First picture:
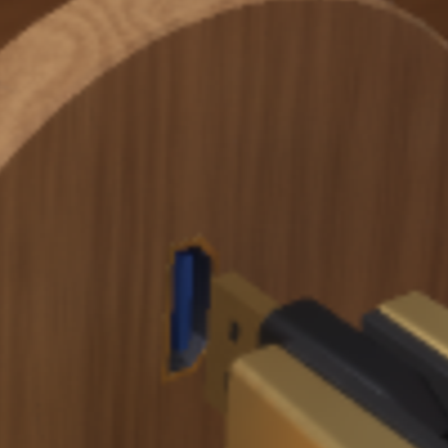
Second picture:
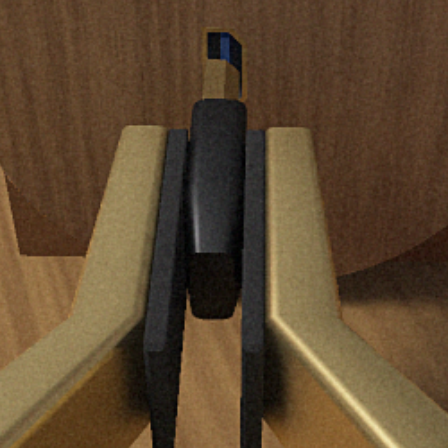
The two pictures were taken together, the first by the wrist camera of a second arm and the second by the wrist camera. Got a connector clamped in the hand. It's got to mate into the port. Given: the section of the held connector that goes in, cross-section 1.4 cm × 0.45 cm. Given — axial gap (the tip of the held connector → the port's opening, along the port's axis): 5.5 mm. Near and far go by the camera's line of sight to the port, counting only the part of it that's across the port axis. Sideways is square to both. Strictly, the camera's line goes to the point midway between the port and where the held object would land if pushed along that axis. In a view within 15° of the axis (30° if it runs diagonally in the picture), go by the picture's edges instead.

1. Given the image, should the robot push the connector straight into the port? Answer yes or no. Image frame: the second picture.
Yes. It's lined up and straight, so push it straight in.
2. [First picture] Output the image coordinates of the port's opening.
(190, 307)
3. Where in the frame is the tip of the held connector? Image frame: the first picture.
(224, 331)
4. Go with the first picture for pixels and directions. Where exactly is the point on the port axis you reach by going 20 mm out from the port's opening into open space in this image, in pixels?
(316, 401)
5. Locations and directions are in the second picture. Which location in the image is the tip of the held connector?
(223, 96)
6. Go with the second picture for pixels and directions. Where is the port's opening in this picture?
(224, 71)
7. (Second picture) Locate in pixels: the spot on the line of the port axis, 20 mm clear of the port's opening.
(217, 174)
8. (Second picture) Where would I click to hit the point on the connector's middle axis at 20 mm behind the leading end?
(216, 208)
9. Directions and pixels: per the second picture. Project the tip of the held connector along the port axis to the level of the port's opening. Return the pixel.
(224, 71)
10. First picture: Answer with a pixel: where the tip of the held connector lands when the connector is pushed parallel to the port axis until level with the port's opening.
(190, 307)
